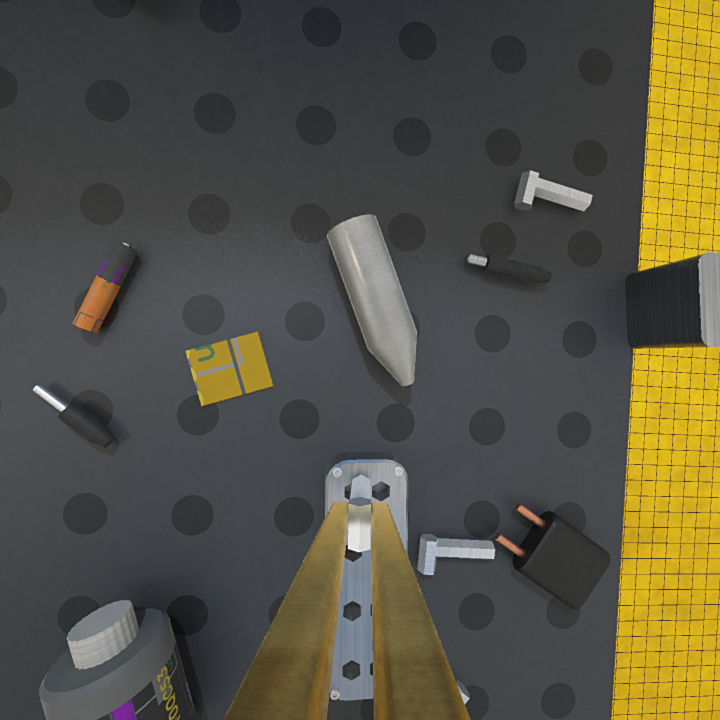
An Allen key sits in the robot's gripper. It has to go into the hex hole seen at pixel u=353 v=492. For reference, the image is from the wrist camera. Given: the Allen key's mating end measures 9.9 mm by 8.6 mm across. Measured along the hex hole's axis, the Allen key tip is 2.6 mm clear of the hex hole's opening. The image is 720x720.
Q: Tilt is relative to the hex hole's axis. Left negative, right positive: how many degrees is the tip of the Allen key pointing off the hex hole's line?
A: 7°

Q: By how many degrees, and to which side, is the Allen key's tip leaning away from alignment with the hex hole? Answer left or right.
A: 7 degrees, right

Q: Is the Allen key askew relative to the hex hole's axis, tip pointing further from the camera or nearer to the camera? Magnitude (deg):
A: further, 2°

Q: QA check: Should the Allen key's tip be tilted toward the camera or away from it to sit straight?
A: The tip should be tilted 2° toward the camera.

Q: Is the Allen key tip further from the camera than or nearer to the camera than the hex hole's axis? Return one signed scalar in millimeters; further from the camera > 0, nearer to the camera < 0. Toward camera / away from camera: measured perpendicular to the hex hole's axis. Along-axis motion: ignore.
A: -3

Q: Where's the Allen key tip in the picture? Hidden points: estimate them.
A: x=361, y=484

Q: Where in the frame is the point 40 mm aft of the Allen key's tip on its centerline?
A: x=359, y=519

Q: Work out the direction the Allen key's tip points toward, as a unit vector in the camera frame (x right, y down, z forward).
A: [0.02, 0.00, 1.00]

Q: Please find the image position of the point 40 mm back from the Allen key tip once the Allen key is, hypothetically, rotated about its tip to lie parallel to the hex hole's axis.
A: x=372, y=519

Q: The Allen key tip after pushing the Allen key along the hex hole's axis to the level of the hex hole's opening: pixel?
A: x=360, y=482

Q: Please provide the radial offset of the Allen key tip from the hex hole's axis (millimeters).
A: 6 mm
